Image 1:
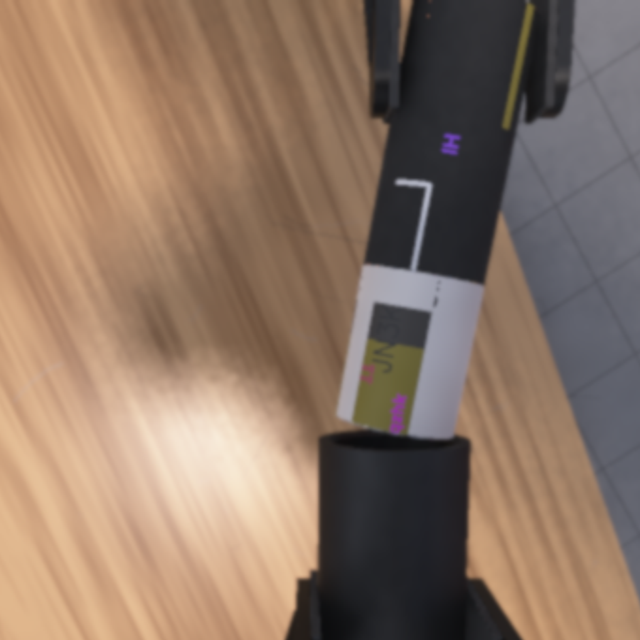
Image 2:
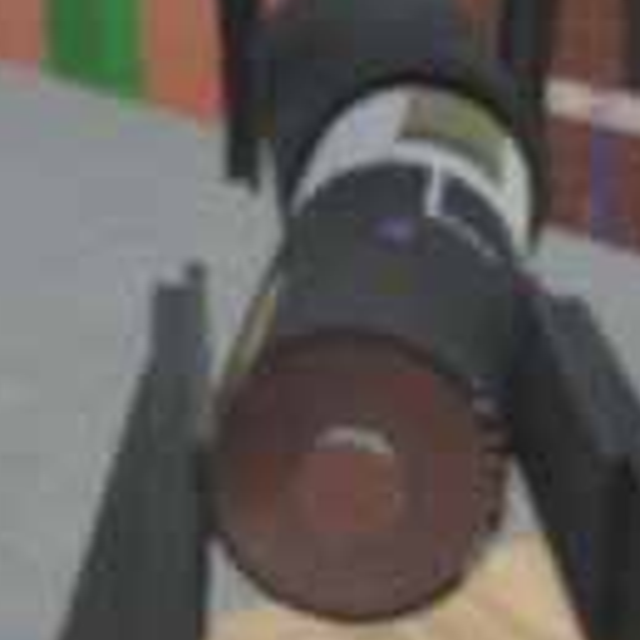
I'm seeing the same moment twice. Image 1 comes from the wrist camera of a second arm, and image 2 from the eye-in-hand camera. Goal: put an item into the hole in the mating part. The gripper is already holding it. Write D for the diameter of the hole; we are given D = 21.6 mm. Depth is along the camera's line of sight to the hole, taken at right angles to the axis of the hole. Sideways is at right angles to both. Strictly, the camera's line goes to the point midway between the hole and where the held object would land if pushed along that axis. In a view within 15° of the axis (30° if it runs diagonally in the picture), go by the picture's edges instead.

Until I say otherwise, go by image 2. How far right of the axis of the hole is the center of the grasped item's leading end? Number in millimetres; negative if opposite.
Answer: 0
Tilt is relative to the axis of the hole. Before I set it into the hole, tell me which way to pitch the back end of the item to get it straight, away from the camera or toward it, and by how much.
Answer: Away from the camera by 4°
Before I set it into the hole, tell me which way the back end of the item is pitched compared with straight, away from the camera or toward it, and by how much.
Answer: Toward the camera by 4°
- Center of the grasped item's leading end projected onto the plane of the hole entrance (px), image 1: (393, 439)
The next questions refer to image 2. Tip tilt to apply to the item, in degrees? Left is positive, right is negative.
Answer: +9°
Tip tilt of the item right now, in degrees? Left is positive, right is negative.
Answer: -9°
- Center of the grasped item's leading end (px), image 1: (393, 426)
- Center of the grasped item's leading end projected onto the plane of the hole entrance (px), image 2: (415, 188)
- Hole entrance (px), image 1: (394, 439)
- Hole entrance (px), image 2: (414, 187)
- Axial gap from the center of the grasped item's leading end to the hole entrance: 2 mm
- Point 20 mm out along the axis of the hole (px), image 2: (439, 250)
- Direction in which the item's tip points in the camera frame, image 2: [0.16, -0.15, 0.98]
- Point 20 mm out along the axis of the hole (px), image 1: (396, 325)
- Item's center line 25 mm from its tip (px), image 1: (421, 284)
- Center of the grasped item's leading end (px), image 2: (418, 195)
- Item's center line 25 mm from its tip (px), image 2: (399, 274)
